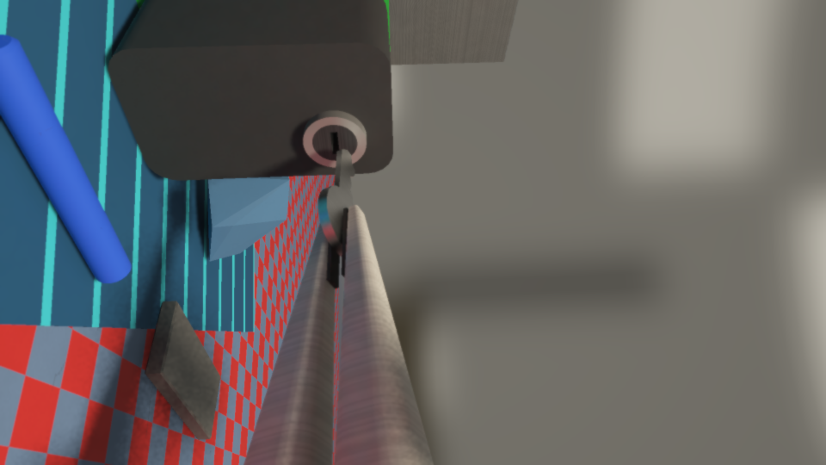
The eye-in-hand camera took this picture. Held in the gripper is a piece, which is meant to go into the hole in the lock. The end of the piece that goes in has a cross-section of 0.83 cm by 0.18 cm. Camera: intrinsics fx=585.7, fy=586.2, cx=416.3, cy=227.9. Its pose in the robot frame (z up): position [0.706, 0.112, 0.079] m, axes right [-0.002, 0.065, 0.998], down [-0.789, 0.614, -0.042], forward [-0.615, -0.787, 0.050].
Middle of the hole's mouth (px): (334, 143)
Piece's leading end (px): (346, 153)
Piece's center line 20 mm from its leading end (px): (343, 196)
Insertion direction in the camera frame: [-0.06, -0.72, 0.70]
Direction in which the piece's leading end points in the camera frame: [-0.04, -0.72, 0.69]
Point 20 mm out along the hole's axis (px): (332, 184)
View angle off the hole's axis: 38°
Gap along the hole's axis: 2 mm
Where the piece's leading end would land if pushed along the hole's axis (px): (346, 149)

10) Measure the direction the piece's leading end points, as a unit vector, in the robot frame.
[0.14, -0.99, 0.03]

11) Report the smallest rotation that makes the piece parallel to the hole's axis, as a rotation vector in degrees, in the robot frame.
[2, 0, 0]

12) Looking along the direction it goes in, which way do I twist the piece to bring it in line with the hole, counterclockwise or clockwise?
Twist it 26° clockwise.

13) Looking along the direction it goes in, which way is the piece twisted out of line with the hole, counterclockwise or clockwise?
It's twisted 26° counterclockwise out of line.

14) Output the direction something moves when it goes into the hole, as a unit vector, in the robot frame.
[0.14, -0.99, 0.00]

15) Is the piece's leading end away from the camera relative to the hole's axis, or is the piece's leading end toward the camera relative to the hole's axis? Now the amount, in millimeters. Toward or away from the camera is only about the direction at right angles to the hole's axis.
2 mm away

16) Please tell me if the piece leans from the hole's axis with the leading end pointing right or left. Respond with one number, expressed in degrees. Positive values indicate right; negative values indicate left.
1

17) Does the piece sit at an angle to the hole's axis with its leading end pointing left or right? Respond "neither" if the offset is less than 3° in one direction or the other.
neither

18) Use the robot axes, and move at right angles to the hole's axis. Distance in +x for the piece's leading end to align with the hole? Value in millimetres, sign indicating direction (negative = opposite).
3
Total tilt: 2°
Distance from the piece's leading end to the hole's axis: 4 mm
